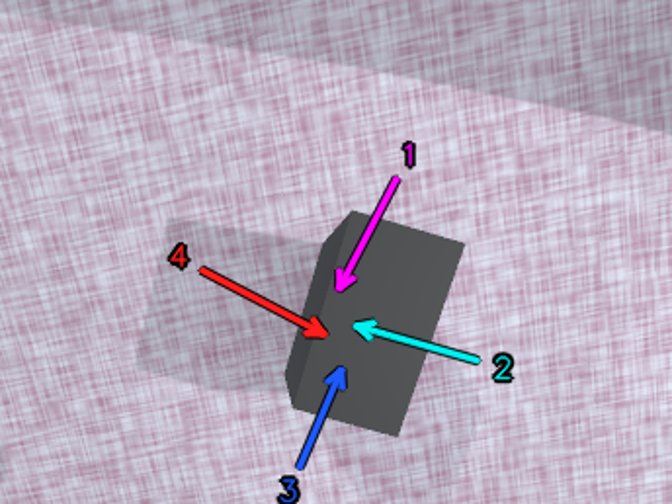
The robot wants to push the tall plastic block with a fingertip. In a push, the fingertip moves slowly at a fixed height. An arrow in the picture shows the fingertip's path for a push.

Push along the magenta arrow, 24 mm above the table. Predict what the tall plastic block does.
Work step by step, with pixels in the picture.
The push goes from [396, 178] to [339, 288].
In the picture, it goes mostly down.
The center of mass is at [353, 324]. Projected to the push's height, it's at [348, 323].
The push's line passes left of the center of mass.
Pushing down, left of the center of mass, turns it counterclockwise.
Answer: It slides, and turns counterclockwise by about 15° (seen from above).
